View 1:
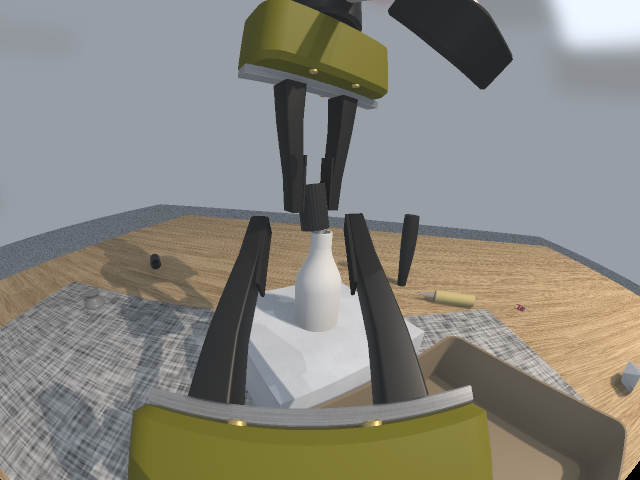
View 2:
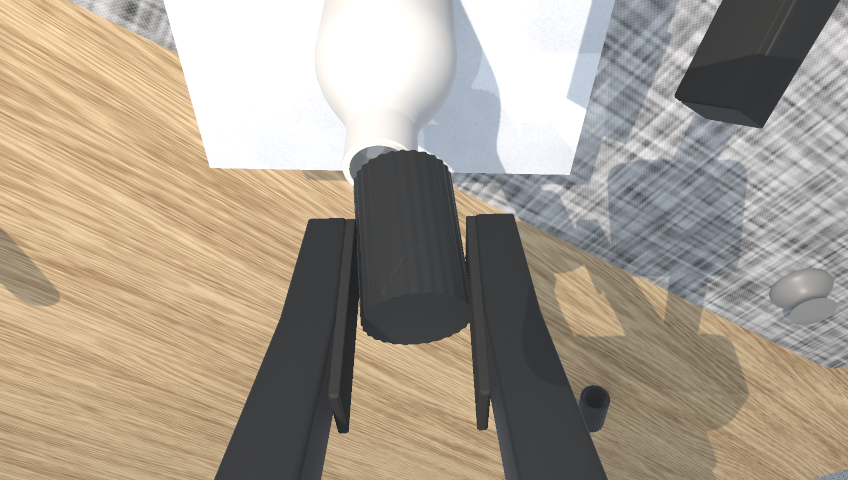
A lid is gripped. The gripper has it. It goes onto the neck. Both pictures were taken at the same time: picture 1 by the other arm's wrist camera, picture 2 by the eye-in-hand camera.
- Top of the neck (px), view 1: (321, 231)
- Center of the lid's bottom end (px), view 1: (315, 228)
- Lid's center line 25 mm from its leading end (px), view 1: (311, 191)
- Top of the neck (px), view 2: (380, 170)
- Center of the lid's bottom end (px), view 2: (402, 183)
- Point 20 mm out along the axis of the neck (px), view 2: (375, 245)
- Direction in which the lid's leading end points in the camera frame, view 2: [-0.10, -0.83, 0.55]
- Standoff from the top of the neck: 2 mm
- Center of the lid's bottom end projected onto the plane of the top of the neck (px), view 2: (402, 176)
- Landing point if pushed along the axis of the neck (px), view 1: (315, 231)
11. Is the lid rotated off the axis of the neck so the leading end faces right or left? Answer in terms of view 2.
Left
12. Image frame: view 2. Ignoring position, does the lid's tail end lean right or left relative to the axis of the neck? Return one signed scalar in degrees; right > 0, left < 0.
6.0
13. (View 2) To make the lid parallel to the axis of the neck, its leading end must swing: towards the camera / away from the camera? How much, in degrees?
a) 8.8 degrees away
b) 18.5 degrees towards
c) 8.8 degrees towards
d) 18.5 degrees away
a
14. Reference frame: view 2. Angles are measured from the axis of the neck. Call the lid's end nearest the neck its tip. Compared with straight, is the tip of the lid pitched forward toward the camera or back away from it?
The tip is pitched forward toward the camera.
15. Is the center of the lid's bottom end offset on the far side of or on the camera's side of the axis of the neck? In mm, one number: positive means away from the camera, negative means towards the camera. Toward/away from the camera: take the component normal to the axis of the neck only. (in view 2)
1
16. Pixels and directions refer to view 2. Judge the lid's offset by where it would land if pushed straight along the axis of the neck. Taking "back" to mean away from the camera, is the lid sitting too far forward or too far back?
too far back
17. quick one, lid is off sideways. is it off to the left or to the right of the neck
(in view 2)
to the right
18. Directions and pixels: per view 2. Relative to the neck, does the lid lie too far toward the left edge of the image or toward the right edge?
It lies too far toward the right edge.
